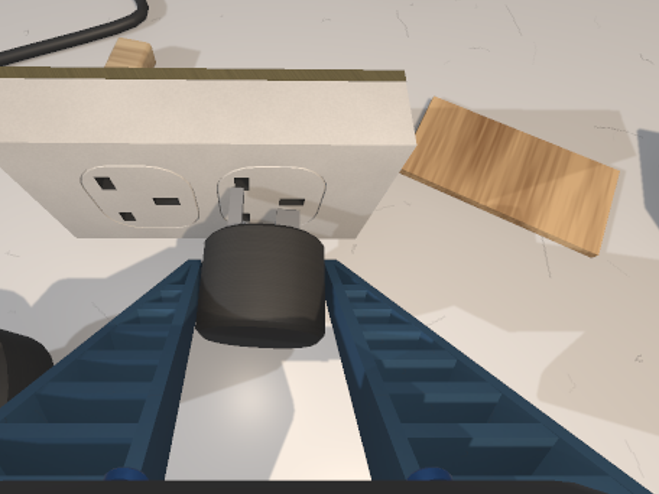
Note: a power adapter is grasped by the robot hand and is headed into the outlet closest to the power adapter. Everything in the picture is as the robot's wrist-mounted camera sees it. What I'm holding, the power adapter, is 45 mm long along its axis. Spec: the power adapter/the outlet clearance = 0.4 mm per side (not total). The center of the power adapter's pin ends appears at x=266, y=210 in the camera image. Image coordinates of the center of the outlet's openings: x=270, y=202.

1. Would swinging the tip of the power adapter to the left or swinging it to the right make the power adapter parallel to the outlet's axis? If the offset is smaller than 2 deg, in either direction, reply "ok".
Left

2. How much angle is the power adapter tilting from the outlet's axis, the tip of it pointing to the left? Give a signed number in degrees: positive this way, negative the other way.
-3

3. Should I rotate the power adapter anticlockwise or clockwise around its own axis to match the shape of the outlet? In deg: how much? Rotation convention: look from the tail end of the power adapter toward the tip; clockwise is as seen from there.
Clockwise, 1 deg

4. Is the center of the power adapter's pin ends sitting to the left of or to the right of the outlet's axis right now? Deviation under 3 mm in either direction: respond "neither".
neither

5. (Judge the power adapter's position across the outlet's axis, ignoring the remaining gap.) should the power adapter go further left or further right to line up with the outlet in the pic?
further right

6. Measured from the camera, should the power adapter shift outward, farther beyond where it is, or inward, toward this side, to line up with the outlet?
Inward
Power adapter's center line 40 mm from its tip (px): x=260, y=323
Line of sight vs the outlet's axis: 60 deg
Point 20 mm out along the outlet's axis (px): x=270, y=255
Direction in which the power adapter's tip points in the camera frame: [0.06, -0.94, 0.32]
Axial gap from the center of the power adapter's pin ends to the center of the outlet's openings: 2 mm
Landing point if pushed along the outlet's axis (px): x=266, y=204
